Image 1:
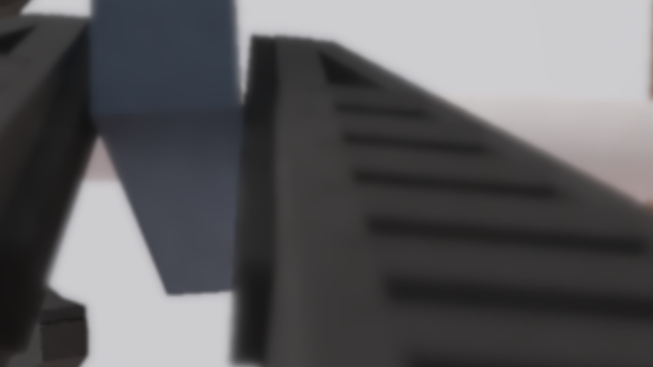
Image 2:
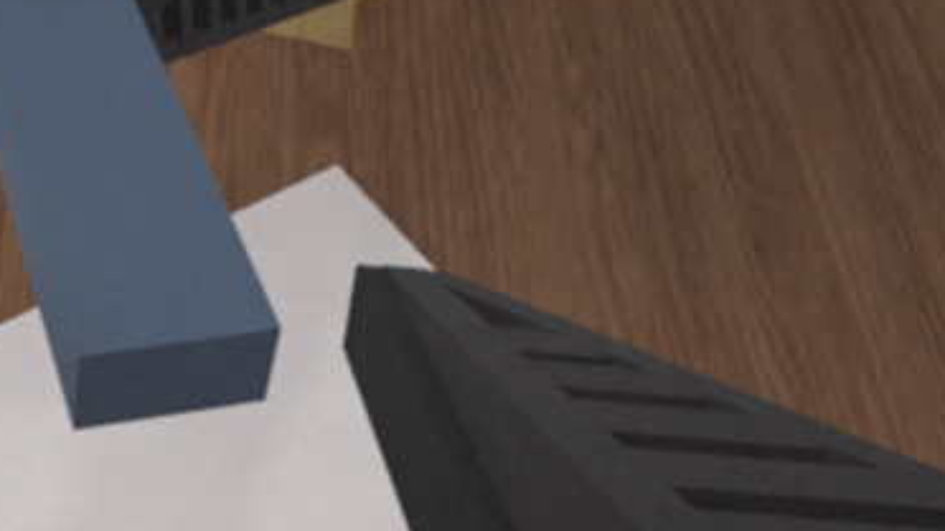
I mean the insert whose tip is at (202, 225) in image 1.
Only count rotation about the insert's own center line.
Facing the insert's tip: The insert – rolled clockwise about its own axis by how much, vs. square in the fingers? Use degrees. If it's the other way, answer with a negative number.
+8
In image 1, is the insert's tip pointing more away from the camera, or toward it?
away
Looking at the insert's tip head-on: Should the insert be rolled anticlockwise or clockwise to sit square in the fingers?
anticlockwise
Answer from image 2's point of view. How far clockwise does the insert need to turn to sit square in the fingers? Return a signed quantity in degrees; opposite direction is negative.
-8
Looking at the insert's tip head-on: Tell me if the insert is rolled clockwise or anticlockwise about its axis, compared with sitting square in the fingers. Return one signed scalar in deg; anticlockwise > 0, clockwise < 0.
-8
